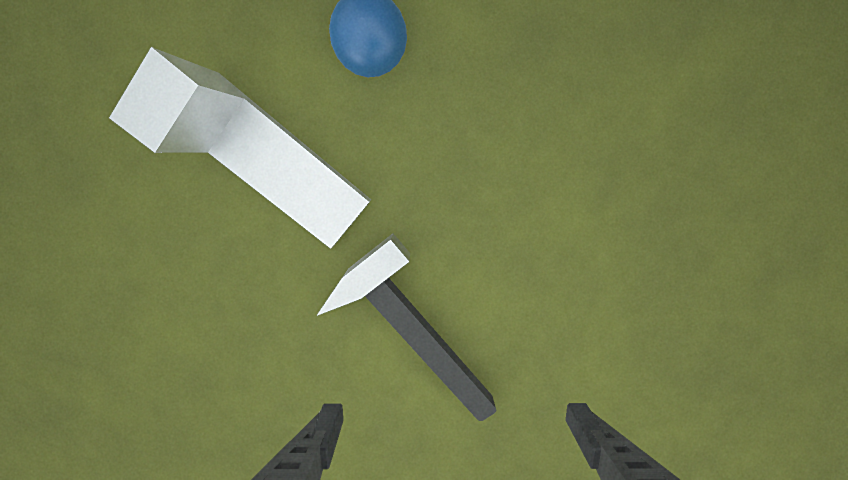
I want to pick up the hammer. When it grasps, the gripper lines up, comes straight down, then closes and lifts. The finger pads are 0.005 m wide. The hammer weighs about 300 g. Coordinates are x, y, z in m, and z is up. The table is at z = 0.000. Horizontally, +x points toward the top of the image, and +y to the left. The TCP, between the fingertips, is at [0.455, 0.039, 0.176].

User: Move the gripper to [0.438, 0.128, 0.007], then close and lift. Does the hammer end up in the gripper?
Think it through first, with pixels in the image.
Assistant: Open fingertips: [284, 278] and [374, 278]
Their height above the table: 0.007 m
Way in: a finger hits the hammer at [373, 281].
Answer: No.
